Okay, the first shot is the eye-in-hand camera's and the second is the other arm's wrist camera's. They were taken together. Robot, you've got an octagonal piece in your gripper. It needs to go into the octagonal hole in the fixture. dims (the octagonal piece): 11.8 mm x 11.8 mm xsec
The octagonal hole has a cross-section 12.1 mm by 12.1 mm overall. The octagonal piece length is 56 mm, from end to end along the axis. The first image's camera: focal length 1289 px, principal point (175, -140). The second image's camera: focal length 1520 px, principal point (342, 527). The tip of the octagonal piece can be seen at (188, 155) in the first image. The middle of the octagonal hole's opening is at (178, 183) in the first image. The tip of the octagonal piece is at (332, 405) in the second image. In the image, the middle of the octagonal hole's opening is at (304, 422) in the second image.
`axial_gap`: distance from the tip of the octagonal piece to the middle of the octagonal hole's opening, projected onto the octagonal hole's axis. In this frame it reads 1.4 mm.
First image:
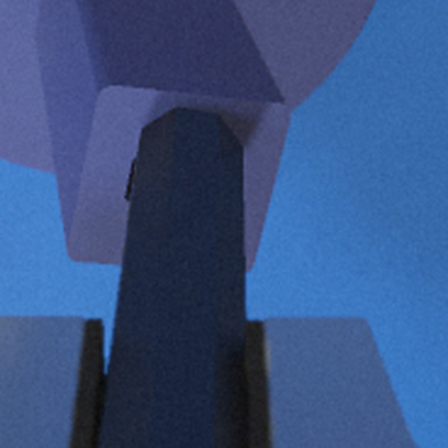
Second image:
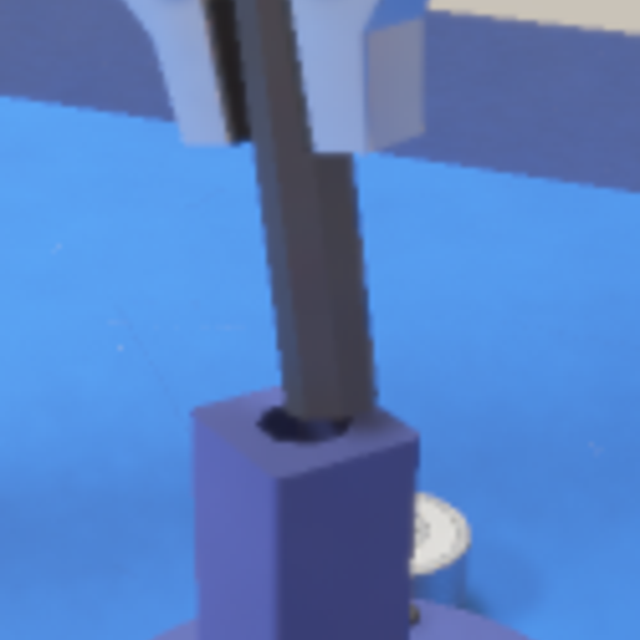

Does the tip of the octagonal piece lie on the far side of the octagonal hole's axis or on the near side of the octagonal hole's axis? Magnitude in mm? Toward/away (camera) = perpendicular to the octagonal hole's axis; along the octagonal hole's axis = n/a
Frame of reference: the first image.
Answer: Near side, 3.9 mm

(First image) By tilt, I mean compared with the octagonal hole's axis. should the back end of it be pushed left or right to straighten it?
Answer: right

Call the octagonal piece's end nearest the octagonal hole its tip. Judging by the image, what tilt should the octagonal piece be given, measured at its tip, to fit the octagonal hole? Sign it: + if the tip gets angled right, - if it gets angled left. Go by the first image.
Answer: -11°

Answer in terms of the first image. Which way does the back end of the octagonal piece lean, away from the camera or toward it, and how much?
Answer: Toward the camera, 5 degrees.

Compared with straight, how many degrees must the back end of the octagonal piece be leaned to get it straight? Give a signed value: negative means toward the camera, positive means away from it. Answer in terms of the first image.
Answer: +5°
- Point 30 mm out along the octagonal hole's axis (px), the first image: (232, 354)
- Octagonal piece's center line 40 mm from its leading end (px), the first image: (174, 393)
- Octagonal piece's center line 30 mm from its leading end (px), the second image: (307, 180)
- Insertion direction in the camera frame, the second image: [-0.02, 0.86, 0.51]
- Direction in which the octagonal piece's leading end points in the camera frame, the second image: [0.10, 0.92, 0.37]
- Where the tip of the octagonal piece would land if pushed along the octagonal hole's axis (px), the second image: (332, 414)
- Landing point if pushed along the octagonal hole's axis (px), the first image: (186, 149)
